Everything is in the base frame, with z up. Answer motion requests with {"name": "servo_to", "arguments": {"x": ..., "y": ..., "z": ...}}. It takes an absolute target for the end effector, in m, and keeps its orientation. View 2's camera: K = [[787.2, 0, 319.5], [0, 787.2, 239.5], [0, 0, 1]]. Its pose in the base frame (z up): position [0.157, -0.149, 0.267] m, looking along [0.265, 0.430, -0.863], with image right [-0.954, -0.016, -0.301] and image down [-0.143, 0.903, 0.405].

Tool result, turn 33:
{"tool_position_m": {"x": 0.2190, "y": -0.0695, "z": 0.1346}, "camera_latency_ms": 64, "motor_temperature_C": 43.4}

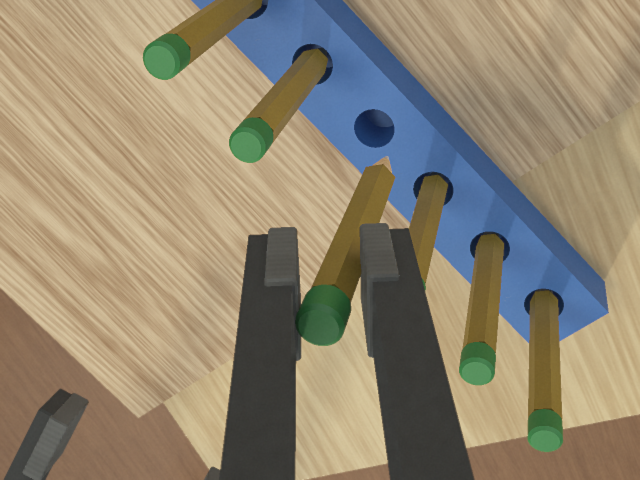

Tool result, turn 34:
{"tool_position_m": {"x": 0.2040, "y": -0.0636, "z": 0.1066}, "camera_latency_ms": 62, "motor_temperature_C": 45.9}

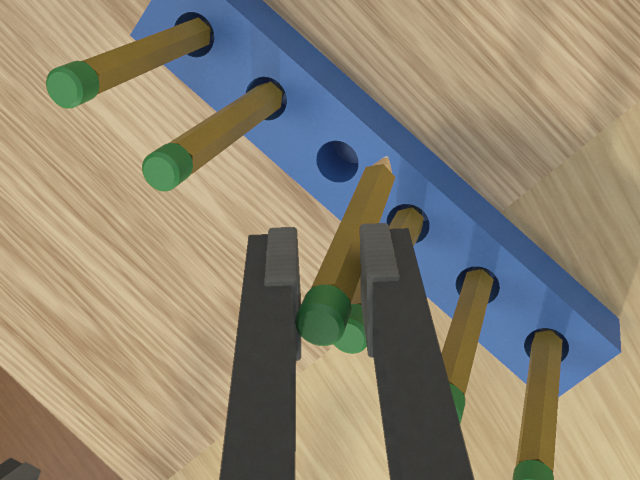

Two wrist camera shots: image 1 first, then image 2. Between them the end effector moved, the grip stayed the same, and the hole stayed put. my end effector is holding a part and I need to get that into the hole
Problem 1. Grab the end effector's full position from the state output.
{"x": 0.2040, "y": -0.0636, "z": 0.1066}
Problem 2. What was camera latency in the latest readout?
62 ms
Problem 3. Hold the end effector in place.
{"name": "servo_to", "arguments": {"x": 0.2040, "y": -0.0636, "z": 0.1066}}
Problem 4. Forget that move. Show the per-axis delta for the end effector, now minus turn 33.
{"x": -0.0150, "y": 0.0059, "z": -0.0280}
